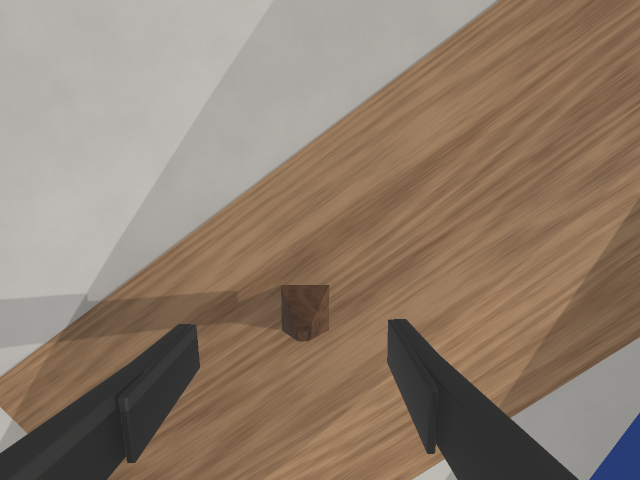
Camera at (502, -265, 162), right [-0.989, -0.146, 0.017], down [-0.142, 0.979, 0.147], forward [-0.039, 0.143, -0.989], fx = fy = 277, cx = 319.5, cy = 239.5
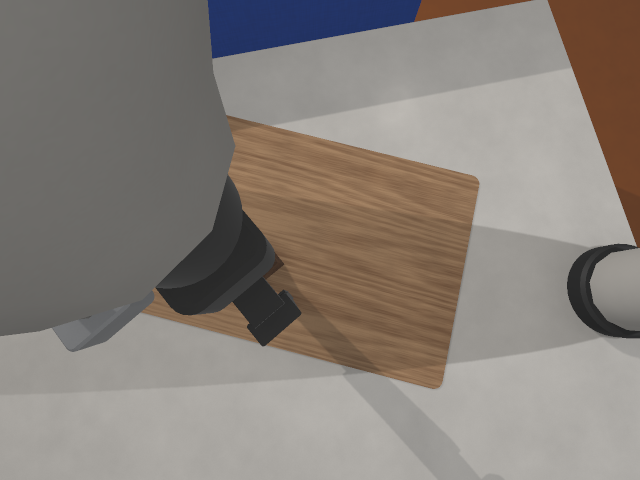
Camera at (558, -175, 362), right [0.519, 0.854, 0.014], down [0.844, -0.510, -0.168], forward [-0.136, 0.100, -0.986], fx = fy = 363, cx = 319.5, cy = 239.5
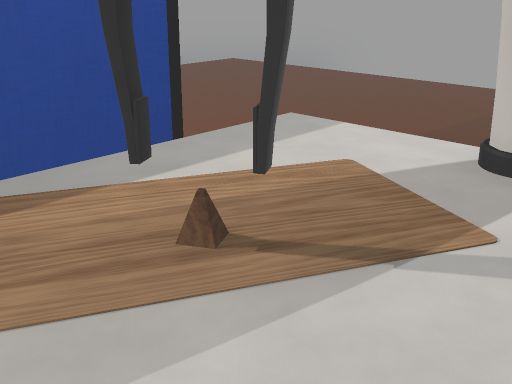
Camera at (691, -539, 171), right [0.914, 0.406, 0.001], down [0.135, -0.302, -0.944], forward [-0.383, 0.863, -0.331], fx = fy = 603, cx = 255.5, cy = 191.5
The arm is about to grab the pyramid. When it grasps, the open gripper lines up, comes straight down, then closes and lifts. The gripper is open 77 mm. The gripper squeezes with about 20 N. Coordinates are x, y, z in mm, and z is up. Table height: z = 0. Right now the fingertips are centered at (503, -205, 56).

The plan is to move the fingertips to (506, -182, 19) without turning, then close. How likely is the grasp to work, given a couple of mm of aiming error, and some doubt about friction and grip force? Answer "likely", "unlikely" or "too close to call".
too close to call

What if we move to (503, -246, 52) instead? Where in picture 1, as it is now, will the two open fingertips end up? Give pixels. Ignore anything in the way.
(211, 247) and (402, 243)

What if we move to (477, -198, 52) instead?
(262, 364) and (440, 359)

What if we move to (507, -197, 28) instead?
(211, 330) and (361, 327)

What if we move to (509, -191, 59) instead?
(178, 379) and (367, 374)
